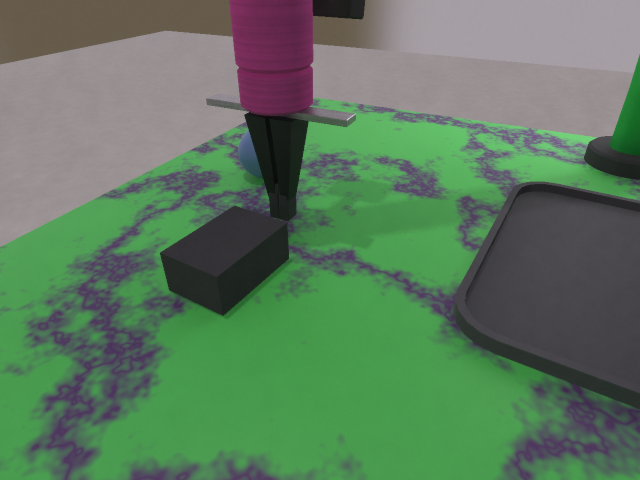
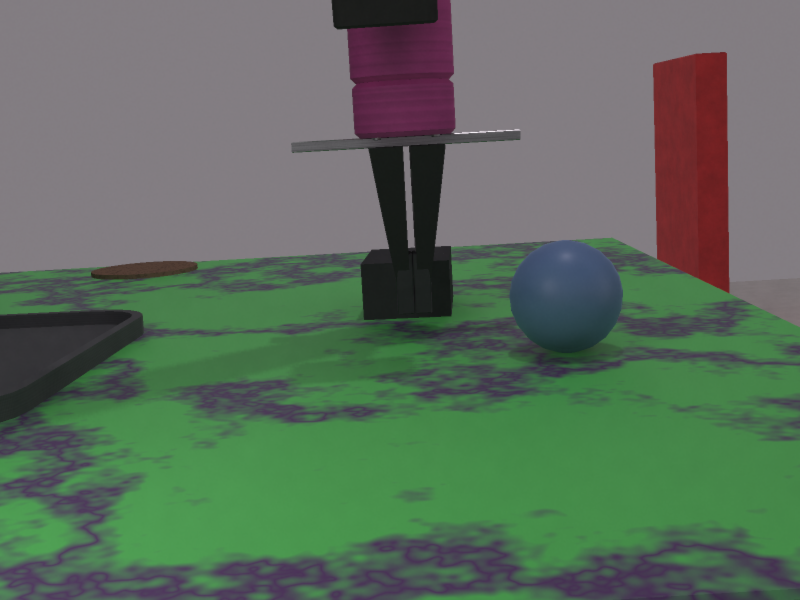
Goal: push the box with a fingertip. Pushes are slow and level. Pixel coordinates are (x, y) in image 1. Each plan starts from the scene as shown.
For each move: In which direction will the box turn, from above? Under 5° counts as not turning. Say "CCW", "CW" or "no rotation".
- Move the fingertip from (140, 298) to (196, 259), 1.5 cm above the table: CW
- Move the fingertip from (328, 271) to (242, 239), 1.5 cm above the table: CCW
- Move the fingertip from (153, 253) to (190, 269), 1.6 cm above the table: CCW
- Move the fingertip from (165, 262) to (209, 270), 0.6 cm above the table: CCW
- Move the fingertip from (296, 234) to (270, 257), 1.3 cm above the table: CW
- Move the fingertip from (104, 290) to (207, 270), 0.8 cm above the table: CCW
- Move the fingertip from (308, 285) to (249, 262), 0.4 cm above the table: CCW
